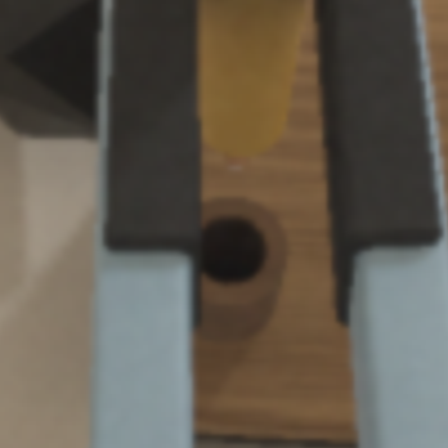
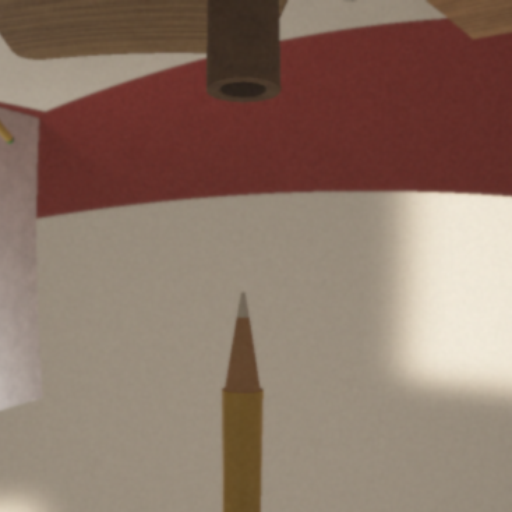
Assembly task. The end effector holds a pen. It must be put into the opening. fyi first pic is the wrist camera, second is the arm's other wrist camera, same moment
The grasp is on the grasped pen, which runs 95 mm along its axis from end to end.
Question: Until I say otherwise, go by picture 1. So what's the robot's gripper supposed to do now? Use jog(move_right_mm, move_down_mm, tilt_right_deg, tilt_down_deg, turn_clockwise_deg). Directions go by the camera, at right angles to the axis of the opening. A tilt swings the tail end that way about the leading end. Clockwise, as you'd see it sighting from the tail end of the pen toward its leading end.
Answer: jog(0.0, 0.3, 0, 0, 0)
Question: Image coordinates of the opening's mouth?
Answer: [229, 250]
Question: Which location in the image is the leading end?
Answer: [236, 167]
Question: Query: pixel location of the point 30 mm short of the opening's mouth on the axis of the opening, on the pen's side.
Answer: [234, 197]
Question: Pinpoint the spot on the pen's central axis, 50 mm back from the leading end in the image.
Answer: [250, 11]
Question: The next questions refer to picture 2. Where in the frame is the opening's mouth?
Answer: [243, 90]
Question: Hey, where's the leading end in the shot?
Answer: [243, 292]
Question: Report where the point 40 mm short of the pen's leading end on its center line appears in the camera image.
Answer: [241, 480]
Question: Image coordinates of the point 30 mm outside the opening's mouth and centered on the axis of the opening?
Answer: [243, 230]
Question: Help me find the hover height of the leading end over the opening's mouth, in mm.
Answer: 42.6 mm
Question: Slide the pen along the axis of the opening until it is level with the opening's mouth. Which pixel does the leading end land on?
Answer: [243, 91]
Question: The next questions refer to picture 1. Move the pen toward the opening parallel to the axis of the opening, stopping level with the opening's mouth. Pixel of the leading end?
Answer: [229, 248]
